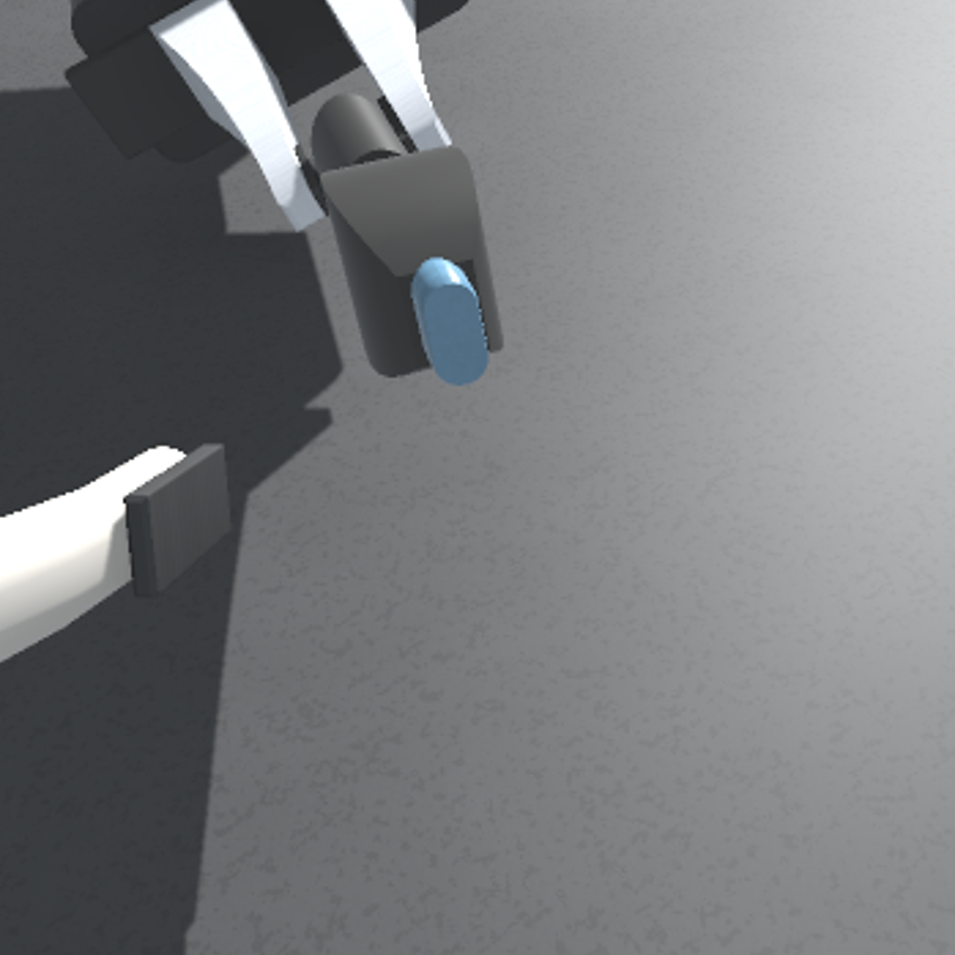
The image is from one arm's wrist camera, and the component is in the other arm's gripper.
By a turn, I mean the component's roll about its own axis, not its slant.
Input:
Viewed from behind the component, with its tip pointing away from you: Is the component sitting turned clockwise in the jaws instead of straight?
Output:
No
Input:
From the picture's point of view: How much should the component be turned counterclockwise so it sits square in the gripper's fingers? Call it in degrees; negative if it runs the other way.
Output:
18
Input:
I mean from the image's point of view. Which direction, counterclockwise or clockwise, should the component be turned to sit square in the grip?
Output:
Counterclockwise
